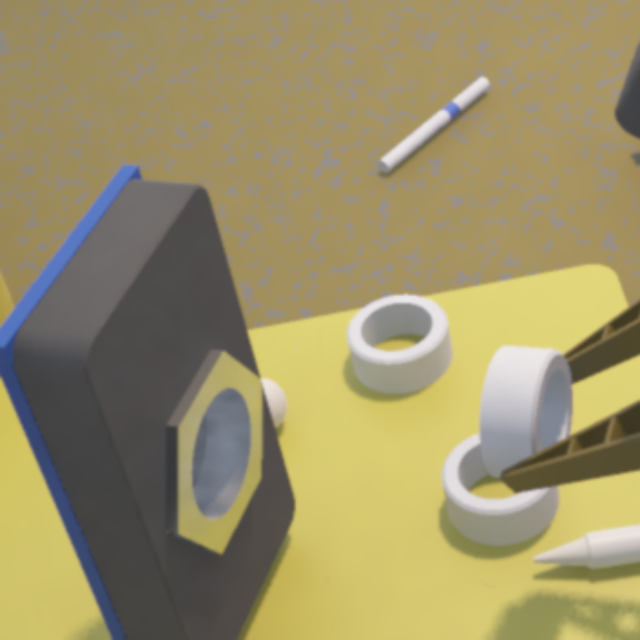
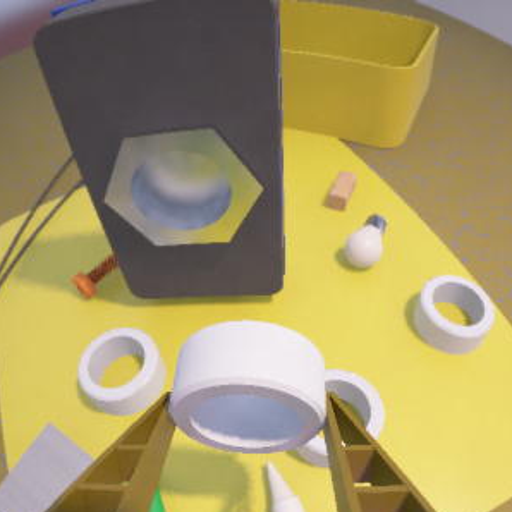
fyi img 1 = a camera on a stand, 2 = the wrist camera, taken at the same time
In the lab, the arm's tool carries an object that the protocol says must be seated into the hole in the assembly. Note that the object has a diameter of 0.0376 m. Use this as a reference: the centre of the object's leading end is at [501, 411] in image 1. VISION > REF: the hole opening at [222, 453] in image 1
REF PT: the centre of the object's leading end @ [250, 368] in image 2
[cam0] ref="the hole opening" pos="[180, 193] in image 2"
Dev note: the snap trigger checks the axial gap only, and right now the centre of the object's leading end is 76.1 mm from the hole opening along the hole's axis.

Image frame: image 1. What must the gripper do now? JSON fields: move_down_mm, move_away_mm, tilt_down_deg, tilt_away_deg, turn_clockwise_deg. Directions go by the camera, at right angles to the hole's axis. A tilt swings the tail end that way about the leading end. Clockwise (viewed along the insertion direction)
{"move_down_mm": 22.0, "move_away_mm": -19.8, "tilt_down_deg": 1, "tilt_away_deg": 4, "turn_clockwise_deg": 0}
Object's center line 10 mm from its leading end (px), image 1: [534, 414]
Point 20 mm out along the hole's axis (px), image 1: [286, 462]
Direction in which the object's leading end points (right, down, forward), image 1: [-0.93, -0.04, 0.36]
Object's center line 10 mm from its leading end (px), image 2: [248, 402]
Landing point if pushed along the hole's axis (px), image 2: [261, 189]
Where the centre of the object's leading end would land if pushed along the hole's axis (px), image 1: [261, 382]
